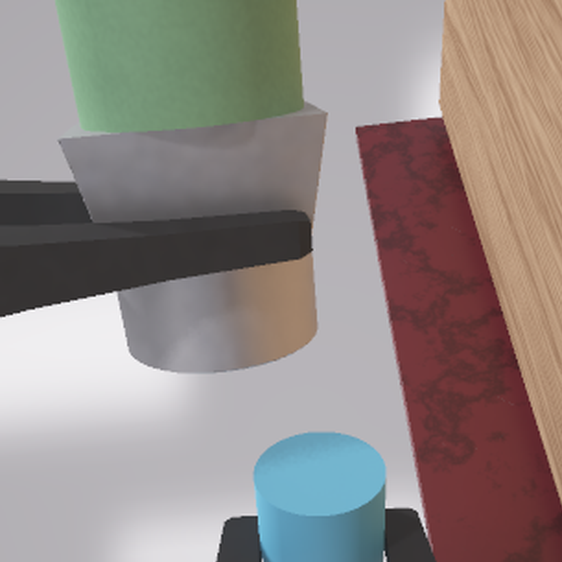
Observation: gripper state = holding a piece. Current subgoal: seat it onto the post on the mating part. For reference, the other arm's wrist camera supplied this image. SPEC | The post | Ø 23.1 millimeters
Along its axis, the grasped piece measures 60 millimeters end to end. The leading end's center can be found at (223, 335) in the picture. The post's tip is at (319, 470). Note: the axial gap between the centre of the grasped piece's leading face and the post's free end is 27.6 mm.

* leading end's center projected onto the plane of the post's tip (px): (240, 476)
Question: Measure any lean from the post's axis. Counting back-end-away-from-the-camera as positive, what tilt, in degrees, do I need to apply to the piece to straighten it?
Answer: -8 degrees
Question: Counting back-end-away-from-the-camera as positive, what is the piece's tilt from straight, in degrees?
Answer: 8 degrees
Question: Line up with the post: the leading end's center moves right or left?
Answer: right
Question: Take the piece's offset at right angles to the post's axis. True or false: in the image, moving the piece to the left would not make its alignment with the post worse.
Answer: False
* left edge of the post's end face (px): (253, 476)
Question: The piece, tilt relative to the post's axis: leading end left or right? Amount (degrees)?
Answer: right, 1 degree
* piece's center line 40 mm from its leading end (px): (182, 33)
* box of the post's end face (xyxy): [253, 431, 385, 515]
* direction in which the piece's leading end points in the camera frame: [0.07, 0.87, 0.48]
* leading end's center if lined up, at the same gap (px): (314, 329)
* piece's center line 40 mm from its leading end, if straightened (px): (187, 37)
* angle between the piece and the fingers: 90 degrees
